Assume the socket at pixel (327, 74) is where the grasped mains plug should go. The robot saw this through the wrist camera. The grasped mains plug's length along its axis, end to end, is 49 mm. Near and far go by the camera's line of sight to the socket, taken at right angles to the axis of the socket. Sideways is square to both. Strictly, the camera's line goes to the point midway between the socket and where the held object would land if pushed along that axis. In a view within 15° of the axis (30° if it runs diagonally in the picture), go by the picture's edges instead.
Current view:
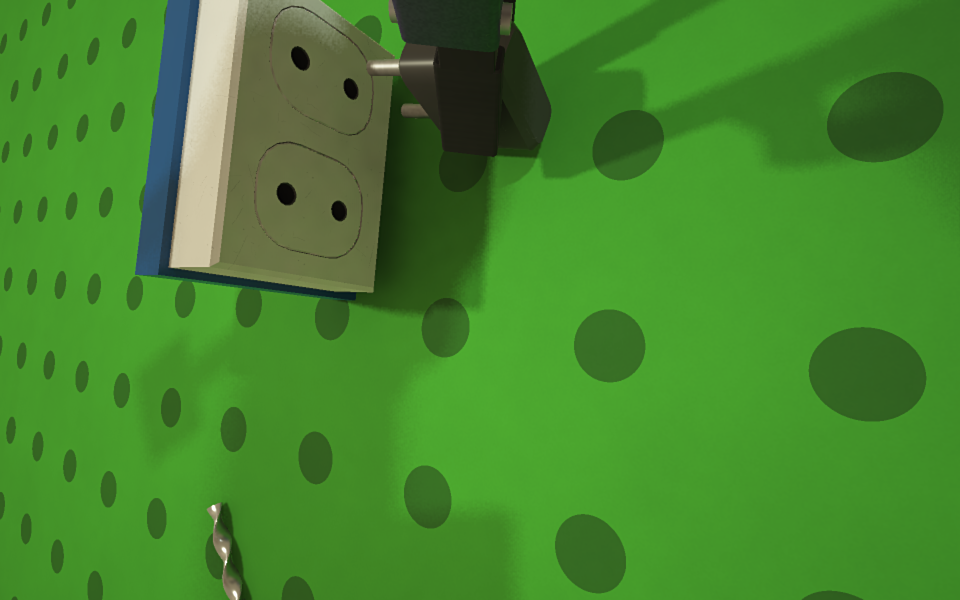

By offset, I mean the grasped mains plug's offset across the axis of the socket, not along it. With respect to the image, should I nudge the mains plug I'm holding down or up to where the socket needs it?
up

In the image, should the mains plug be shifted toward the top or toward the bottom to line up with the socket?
Toward the top

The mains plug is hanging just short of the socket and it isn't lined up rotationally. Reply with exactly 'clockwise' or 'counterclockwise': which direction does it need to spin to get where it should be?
counterclockwise

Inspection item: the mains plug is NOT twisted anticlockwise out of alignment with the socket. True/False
True

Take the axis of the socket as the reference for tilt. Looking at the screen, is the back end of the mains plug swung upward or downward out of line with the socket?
downward

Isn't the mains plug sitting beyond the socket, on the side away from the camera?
Yes

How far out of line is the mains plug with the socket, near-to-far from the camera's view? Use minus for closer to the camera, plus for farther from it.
+10.7 mm

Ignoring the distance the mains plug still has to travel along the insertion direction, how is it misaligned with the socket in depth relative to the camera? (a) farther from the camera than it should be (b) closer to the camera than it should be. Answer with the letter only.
a
